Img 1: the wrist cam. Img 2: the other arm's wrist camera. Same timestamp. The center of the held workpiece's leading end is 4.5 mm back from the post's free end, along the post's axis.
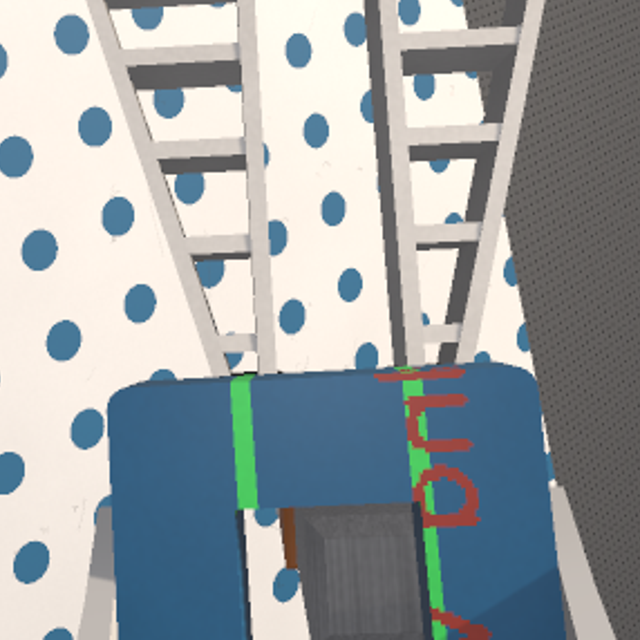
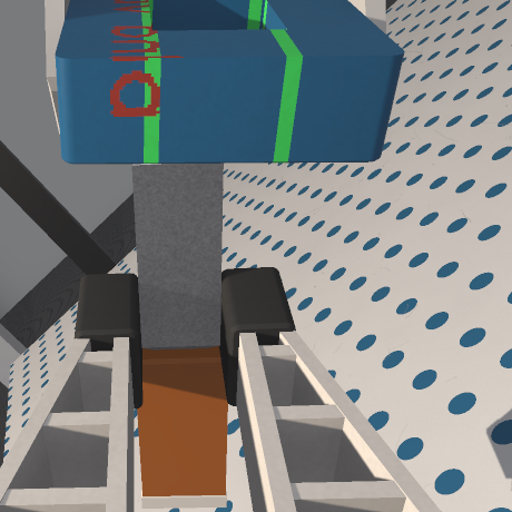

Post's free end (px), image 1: [373, 585]
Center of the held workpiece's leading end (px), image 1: [332, 573]
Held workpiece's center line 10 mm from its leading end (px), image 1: [334, 598]
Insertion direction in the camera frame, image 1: [0.06, 0.11, 0.99]
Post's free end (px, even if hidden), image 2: [175, 135]
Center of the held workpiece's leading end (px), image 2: [206, 106]
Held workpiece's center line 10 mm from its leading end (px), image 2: [211, 28]
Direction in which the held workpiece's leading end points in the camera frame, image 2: [0.02, 0.81, 0.58]
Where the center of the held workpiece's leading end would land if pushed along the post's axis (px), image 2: [206, 139]
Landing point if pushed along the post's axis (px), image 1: [328, 560]
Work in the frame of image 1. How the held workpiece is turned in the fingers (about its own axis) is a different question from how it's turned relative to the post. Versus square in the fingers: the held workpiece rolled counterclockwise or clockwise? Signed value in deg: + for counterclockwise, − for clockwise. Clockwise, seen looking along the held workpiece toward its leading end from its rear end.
0
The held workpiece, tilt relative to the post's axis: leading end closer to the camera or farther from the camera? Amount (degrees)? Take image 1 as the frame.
Farther, 4°
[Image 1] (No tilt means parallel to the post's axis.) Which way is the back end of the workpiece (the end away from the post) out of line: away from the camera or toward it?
Toward it
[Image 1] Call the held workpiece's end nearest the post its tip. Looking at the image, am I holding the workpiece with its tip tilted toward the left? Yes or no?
No
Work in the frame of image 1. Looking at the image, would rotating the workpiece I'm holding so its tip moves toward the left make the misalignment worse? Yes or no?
No
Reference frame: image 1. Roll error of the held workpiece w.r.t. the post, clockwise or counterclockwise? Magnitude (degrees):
Counterclockwise, 1°
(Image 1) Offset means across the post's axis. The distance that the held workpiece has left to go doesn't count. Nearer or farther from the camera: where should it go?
farther
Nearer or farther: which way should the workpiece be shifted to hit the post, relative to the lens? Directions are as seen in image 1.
Farther
